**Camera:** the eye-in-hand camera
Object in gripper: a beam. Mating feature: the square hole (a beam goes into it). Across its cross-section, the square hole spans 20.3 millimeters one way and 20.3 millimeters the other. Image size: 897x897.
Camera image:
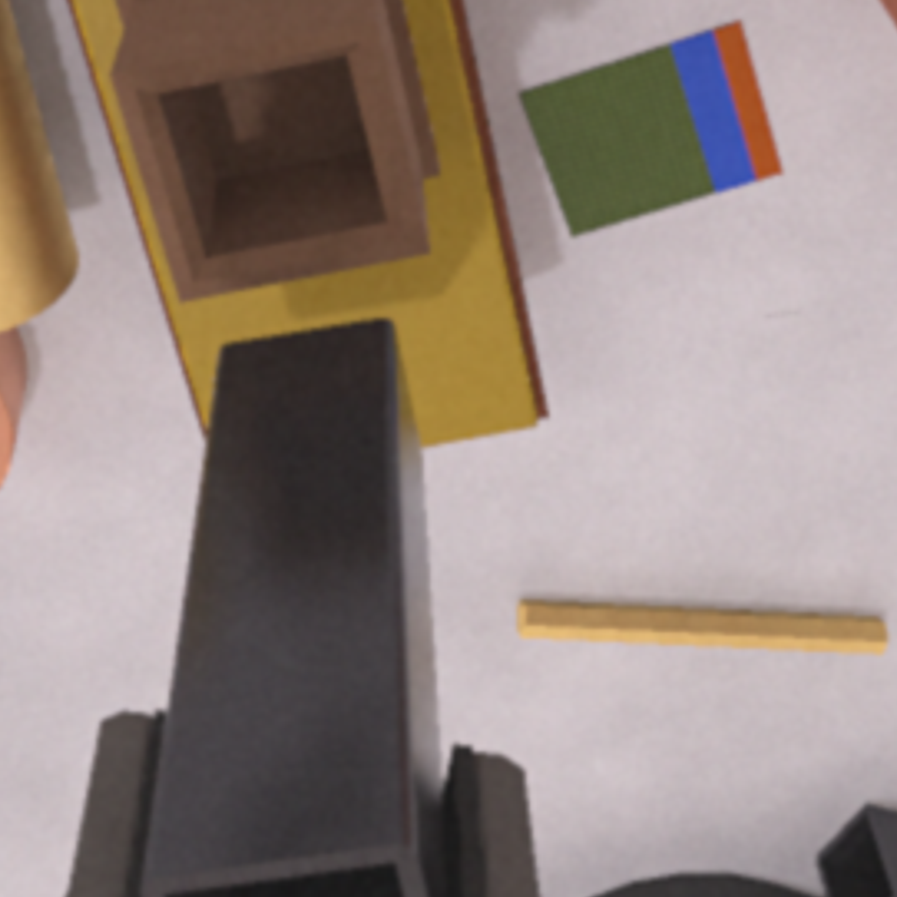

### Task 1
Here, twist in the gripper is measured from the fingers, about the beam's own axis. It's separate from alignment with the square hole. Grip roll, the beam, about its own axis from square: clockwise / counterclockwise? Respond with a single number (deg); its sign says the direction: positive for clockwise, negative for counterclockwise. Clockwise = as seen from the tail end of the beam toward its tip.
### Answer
-19
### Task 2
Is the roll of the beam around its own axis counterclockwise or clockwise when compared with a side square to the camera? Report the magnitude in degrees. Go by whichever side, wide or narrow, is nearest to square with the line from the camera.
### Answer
counterclockwise, 13°
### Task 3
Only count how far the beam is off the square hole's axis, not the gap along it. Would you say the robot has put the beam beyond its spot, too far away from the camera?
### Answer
Yes
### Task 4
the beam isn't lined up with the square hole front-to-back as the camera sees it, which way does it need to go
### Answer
forward, toward the camera
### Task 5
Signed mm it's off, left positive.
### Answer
-6.2 mm
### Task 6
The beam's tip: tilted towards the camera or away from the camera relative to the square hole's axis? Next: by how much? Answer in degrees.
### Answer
away, 1°
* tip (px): (321, 405)
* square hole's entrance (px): (274, 166)
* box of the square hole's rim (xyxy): [155, 61, 388, 266]
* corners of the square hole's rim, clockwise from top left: (155, 100), (347, 61), (388, 230), (204, 266)
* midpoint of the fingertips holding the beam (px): (310, 752)
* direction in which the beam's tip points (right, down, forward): [0.01, -0.38, 0.93]
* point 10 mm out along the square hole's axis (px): (270, 213)
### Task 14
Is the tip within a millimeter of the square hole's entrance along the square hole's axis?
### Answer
yes
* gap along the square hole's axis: 0.5 mm
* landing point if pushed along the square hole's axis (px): (321, 402)
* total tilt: 2°
